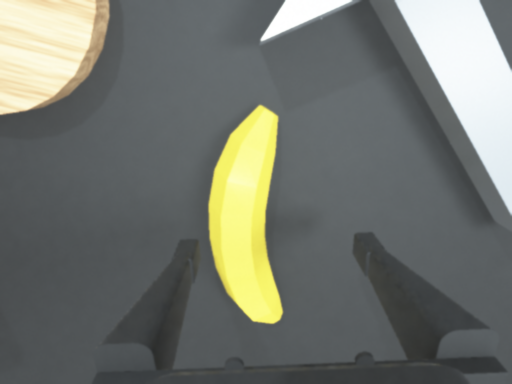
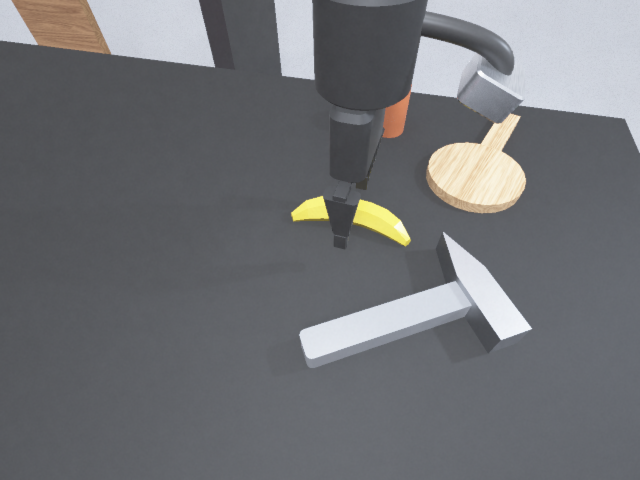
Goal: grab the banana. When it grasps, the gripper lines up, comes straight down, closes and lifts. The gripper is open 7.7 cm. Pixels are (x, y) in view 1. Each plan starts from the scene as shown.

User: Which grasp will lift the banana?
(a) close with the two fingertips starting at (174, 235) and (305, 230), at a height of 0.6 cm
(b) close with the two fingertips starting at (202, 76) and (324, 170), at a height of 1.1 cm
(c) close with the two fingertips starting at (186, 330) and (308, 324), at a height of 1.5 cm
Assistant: (a)

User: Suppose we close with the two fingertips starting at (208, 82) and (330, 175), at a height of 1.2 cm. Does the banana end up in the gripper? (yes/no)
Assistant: no

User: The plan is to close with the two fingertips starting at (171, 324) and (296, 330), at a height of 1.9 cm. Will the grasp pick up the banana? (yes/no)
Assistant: no
